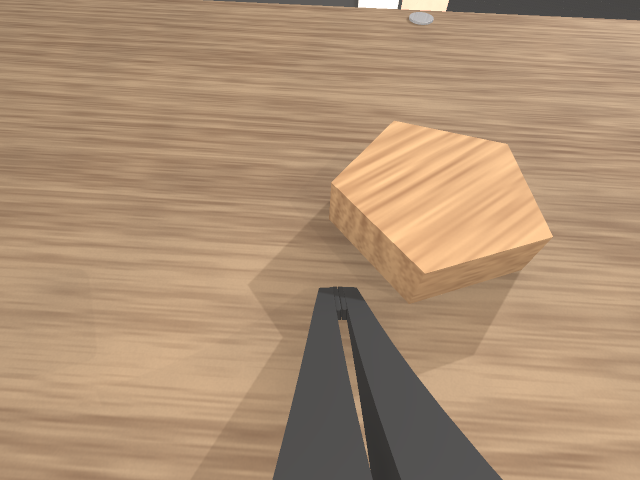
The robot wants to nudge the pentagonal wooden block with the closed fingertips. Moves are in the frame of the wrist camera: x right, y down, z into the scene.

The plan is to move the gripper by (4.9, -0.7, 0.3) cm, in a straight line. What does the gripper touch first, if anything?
The pentagonal wooden block

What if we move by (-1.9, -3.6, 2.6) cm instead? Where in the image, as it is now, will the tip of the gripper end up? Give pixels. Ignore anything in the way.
(293, 203)

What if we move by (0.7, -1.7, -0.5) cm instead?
(357, 246)

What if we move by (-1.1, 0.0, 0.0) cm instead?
(308, 291)

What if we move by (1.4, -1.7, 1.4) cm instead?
(369, 246)

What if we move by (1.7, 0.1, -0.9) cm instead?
(385, 298)
